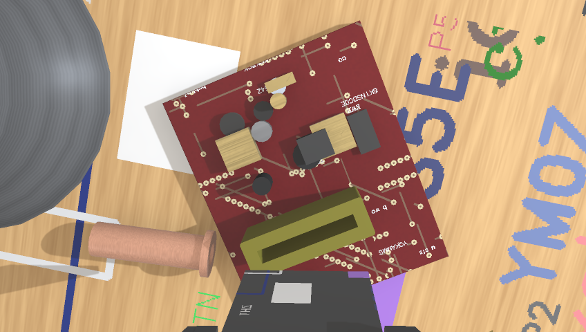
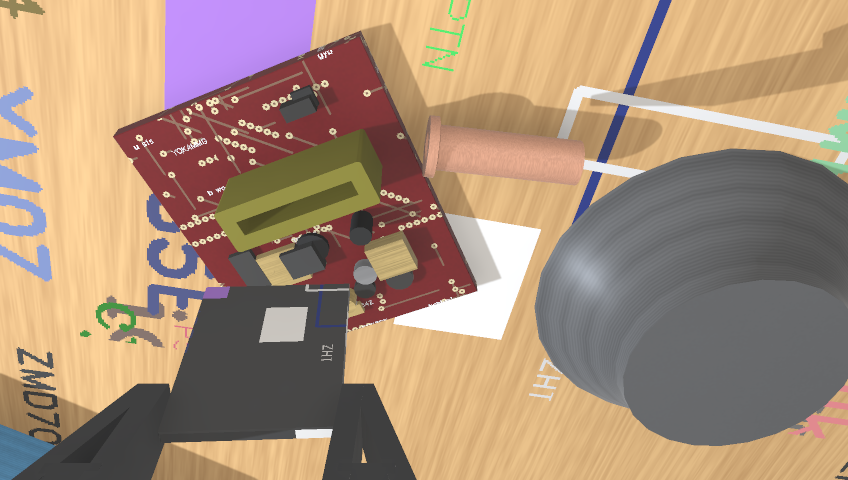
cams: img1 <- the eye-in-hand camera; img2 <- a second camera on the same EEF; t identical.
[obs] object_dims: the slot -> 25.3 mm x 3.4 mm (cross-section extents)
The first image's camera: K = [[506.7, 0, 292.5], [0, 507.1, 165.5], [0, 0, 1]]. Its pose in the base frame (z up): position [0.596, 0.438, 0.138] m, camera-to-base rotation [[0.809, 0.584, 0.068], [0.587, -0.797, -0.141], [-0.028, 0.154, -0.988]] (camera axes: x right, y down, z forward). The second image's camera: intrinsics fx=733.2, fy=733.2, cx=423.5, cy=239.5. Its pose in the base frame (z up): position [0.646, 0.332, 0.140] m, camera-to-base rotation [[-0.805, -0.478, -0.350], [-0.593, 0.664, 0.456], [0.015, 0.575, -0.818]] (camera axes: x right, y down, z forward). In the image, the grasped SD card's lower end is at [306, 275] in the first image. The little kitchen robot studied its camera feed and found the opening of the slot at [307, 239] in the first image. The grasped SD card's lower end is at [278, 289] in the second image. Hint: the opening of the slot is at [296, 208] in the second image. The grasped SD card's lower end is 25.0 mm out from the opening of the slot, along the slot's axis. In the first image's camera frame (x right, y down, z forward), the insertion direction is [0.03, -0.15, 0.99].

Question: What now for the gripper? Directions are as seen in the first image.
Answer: Turn the grasped SD card 22° counterclockwise, as seen from its rear end. Then guide it straight in.
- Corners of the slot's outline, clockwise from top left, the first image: [256, 251], [353, 214], [358, 226], [262, 263]
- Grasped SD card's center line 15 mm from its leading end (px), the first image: [303, 310]
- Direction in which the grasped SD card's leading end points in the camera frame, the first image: [0.05, -0.18, 0.98]
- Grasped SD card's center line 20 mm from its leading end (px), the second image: [262, 372]
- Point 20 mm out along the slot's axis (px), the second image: [282, 270]
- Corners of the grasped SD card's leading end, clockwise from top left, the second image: [206, 286], [349, 282], [350, 292], [208, 296]
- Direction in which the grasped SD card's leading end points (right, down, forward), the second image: [-0.04, -0.55, 0.83]
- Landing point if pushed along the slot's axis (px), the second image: [297, 210]
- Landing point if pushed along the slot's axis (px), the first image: [306, 237]
